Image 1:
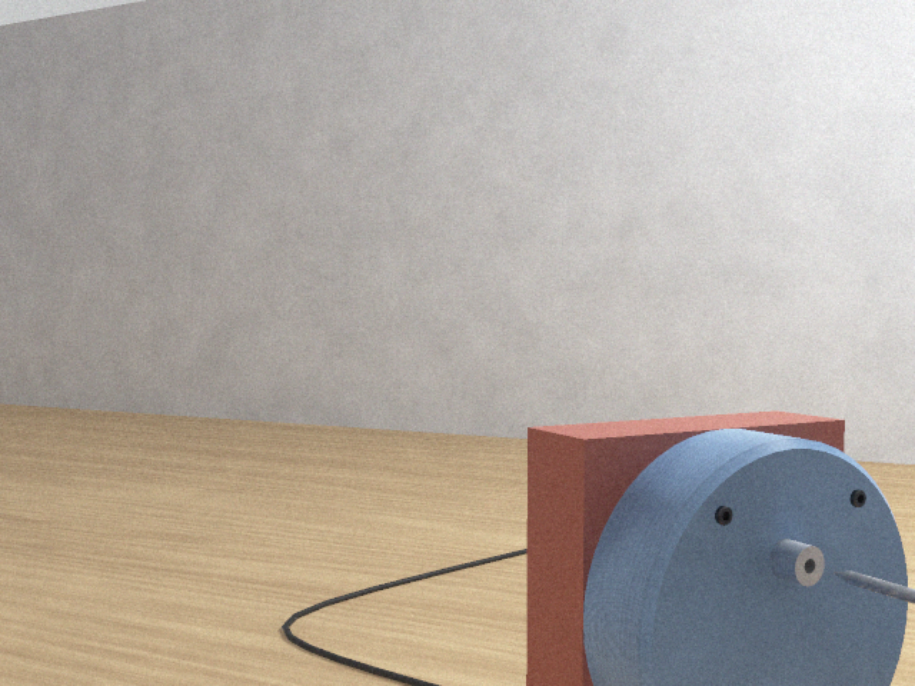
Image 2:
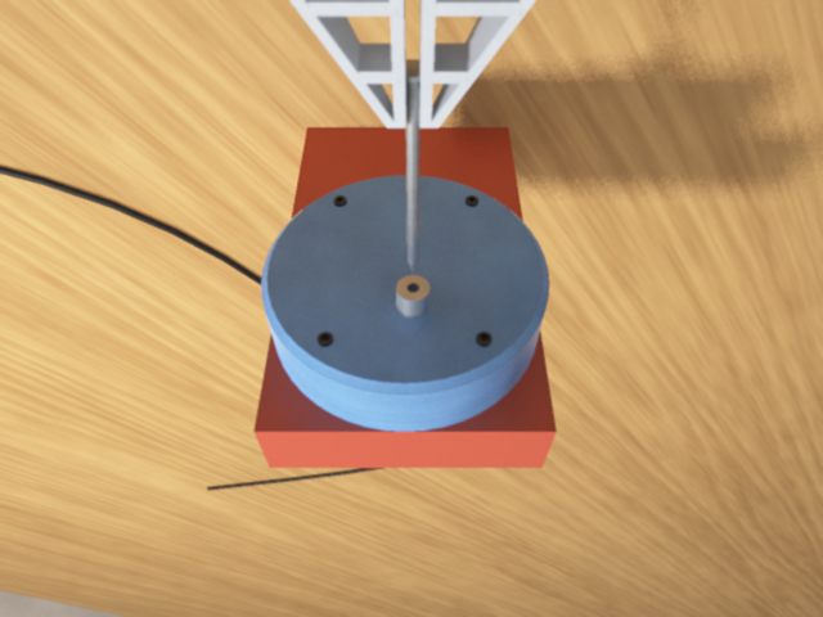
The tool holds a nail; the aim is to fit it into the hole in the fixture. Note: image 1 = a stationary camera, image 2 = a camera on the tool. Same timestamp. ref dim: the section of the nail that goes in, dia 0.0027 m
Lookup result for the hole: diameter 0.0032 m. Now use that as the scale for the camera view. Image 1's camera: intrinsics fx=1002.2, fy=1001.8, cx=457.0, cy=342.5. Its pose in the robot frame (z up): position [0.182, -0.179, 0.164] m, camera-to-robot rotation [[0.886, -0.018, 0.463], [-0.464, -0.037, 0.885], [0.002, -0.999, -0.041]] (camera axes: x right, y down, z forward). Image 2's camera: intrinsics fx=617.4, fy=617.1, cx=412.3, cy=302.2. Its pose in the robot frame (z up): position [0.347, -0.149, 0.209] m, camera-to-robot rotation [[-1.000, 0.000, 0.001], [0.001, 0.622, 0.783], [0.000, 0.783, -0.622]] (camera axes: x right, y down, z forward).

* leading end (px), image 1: (834, 572)
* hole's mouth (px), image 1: (809, 566)
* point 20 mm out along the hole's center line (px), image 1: (889, 590)
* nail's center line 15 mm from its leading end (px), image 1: (896, 591)
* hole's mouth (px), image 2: (413, 287)
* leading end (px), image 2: (413, 271)
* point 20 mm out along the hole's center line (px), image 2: (413, 232)
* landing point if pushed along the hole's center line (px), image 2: (413, 288)
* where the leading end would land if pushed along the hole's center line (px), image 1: (809, 565)

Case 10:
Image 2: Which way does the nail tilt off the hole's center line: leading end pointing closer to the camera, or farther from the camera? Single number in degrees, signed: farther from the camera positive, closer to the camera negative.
0

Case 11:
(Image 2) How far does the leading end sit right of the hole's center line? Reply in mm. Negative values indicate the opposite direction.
0.0

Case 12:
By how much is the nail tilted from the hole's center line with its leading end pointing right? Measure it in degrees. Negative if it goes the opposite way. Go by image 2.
0

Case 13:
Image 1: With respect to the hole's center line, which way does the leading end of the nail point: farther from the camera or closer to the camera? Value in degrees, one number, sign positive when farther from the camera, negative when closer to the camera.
0
